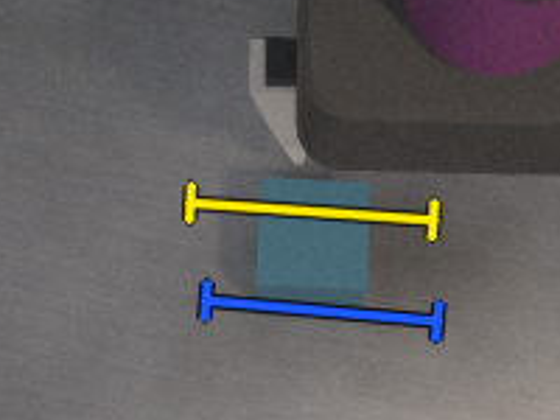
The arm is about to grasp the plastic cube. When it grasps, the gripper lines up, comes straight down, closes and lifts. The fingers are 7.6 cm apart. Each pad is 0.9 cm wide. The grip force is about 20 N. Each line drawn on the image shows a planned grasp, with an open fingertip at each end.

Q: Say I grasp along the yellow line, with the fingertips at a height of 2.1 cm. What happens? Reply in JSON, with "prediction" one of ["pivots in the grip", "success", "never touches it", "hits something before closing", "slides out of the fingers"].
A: {"prediction": "success"}
